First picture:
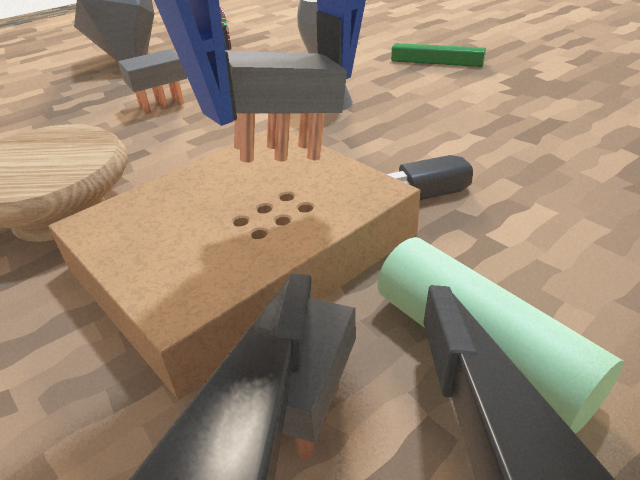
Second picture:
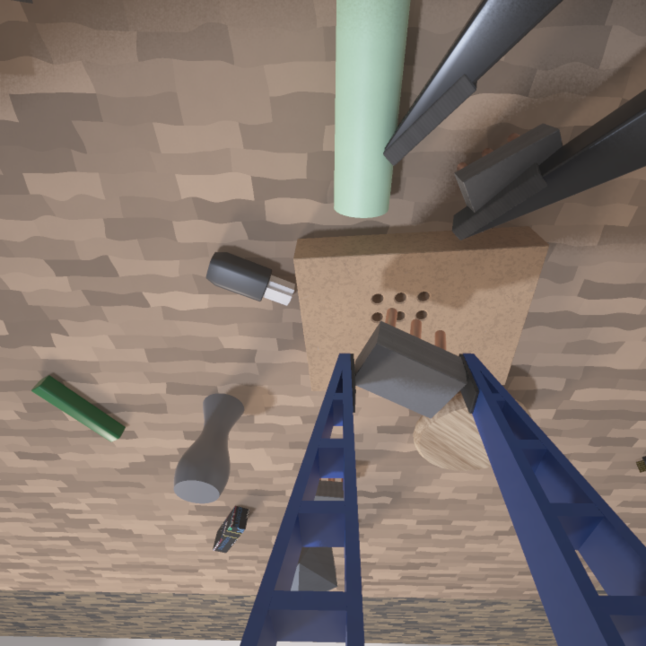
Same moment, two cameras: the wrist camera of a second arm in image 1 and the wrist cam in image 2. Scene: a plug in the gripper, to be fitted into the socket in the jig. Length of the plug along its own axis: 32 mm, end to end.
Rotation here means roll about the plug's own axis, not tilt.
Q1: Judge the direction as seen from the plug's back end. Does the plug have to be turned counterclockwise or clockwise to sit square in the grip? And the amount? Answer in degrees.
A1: 22° counterclockwise

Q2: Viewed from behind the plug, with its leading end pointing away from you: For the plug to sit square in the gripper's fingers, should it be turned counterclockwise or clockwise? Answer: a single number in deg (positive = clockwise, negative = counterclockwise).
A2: -22

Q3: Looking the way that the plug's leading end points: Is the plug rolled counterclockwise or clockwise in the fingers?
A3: Clockwise

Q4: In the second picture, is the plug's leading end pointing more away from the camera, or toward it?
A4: Away
